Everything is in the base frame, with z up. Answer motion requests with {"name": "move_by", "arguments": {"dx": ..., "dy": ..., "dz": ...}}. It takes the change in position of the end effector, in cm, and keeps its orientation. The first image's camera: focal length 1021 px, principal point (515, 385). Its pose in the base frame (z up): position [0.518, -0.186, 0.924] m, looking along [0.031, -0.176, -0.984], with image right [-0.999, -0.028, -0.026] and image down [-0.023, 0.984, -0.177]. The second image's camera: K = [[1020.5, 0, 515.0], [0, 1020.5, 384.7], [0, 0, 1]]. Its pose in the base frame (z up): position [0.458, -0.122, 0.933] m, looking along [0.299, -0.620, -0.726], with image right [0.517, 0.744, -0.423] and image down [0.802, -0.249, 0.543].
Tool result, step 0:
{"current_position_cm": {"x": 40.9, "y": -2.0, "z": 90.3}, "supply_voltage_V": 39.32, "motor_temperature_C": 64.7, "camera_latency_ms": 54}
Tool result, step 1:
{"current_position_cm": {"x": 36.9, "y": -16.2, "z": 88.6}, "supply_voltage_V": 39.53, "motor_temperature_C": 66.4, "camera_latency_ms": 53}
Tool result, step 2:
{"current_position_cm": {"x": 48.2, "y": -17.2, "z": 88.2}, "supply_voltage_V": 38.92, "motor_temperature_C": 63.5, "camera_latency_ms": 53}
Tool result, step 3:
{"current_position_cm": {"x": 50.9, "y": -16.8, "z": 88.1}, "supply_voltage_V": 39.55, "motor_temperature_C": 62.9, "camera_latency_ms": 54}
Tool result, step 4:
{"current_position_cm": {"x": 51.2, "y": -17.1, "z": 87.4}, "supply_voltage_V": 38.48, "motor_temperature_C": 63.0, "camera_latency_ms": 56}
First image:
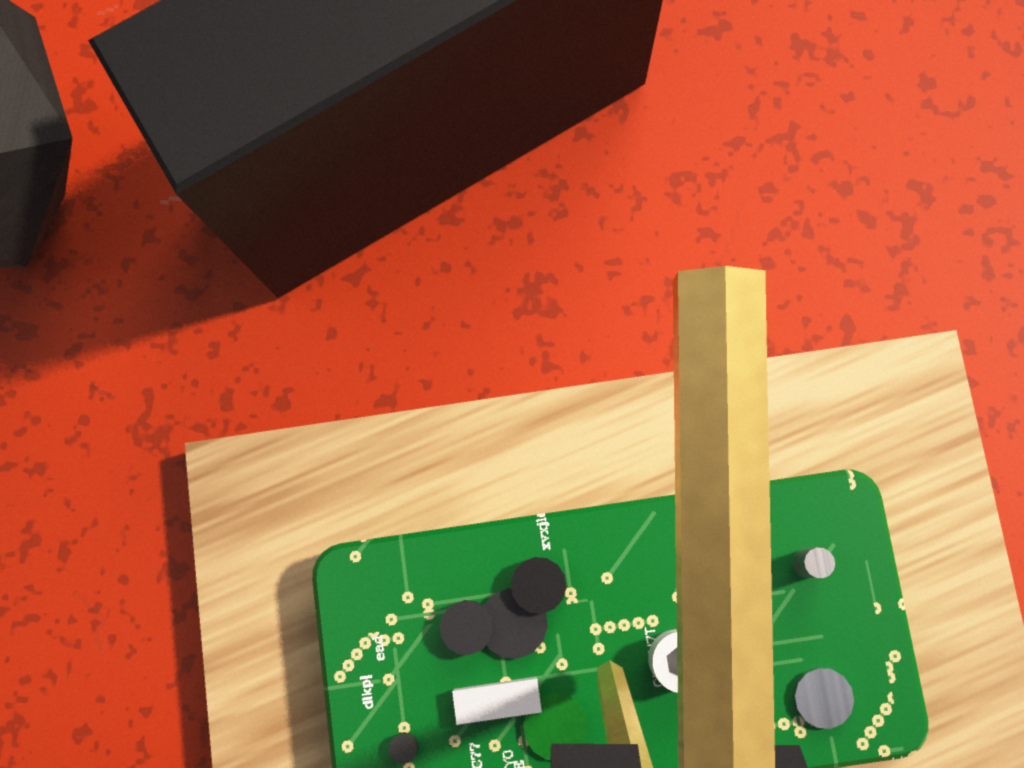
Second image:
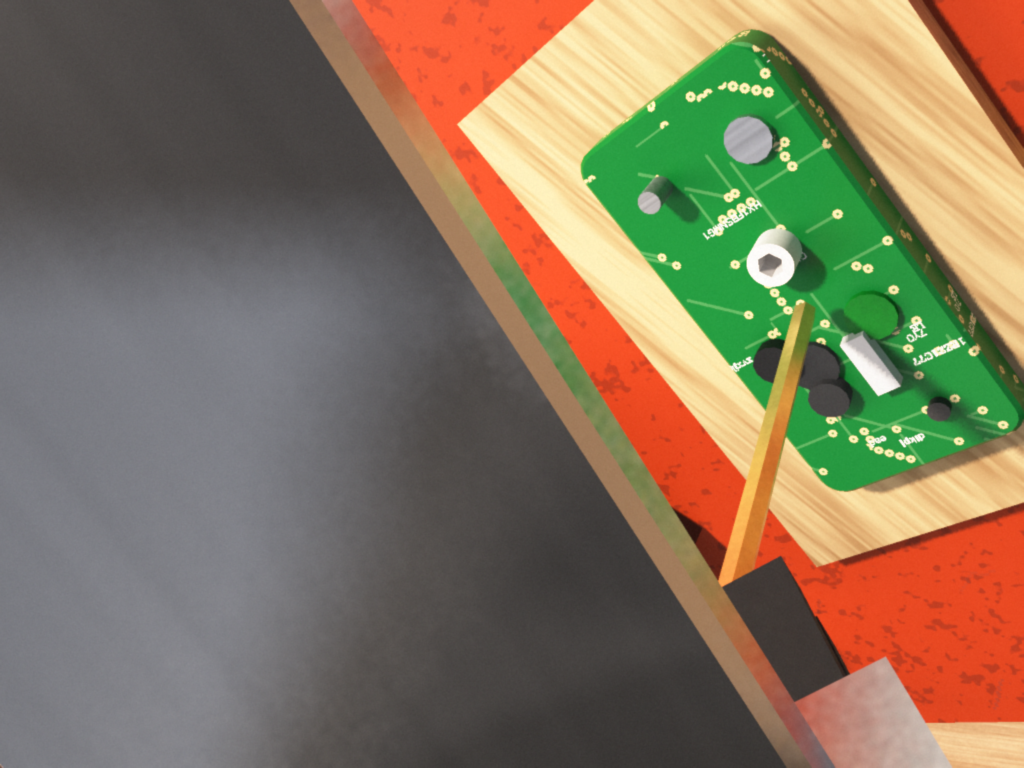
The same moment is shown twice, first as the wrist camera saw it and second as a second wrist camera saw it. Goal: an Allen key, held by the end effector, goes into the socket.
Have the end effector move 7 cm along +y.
{"name": "move_by", "arguments": {"dx": 0.0, "dy": 7.0, "dz": 0.0}}
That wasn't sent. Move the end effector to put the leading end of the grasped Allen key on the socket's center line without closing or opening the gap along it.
{"name": "move_by", "arguments": {"dx": -0.8, "dy": -0.1, "dz": 0.0}}
